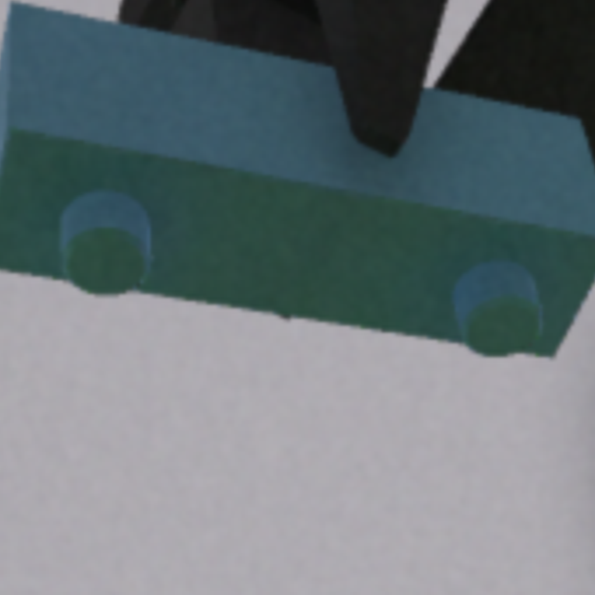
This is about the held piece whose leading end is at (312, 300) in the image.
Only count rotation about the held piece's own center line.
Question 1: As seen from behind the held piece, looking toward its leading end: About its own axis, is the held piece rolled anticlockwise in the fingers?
No

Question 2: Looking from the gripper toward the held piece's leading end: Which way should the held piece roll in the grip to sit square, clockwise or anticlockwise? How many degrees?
13 degrees anticlockwise

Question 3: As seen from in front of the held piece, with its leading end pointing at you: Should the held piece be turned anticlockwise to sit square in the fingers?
No

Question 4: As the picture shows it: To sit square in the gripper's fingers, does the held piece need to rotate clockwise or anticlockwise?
Clockwise
